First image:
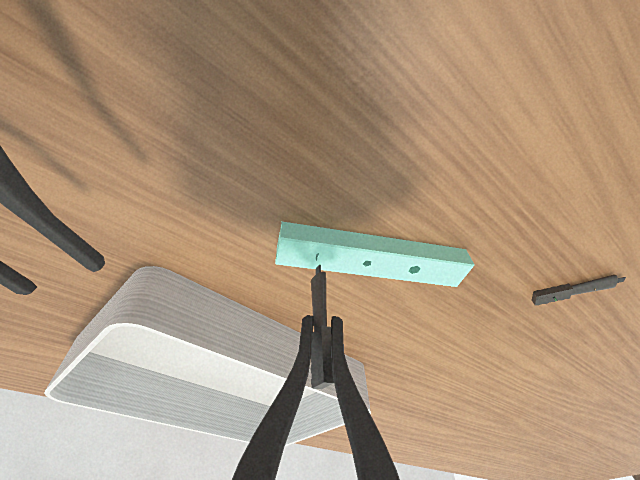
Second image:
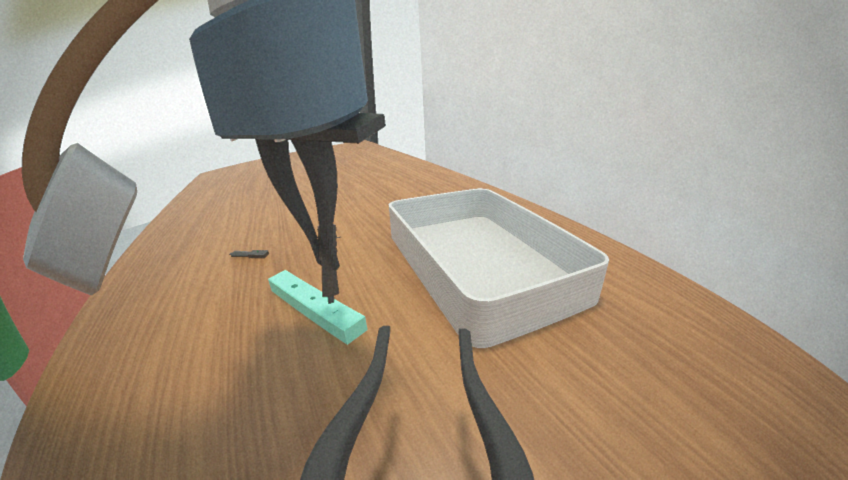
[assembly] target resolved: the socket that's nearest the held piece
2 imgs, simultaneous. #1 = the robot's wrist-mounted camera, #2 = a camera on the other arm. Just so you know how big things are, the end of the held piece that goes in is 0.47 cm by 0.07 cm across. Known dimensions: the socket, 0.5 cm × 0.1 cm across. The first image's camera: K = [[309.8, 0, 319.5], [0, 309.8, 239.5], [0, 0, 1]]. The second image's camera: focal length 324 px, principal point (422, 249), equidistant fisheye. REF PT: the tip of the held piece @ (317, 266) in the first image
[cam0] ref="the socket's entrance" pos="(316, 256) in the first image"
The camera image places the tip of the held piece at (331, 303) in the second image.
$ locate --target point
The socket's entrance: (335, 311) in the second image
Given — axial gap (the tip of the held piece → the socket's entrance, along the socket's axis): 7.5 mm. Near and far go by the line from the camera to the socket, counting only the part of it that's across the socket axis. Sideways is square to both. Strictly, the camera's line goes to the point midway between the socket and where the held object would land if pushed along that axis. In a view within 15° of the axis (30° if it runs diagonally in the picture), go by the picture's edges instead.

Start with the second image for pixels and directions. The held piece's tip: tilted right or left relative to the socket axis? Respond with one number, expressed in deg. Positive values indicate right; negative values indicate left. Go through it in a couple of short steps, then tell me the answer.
Tip at (331, 303)
20 mm back along its center line: (329, 273)
If it were straight, that would be at (325, 276)
The difference has a component of 4.4 px right
At about 1.65 px/mm, that's 4.4 / 1.65 = 2.7 mm
Its back end leans asin(2.7 / 20) = 8° that way, so its tip points left
Final answer: -8
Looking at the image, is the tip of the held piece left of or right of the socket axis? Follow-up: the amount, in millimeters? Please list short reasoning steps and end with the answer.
Tip at (331, 303), socket at (335, 311)
Gap along the axis ≈ 7.5 mm
Pushed straight in, it lands at (333, 312)
Its miss has a component of 1.5 px left
Scale that way ≈ 1.55 px/mm
Offset = 1.5 / 1.55 = 1.0 mm
Final answer: left, 1.0 mm
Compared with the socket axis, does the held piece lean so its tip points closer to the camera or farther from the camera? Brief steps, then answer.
If it were straight, the held piece would be seen about 56° from end-on
It's seen about 63° from end-on
Its back end leans 63 - 56 = 7° farther from the camera, so its tip points closer to the camera
Final answer: closer
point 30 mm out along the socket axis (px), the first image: (319, 310)
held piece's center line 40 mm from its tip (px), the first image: (321, 357)
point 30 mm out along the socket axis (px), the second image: (325, 271)
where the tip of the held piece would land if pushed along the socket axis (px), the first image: (317, 255)
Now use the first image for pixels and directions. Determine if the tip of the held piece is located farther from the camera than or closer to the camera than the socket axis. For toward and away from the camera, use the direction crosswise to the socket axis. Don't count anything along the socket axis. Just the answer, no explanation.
closer
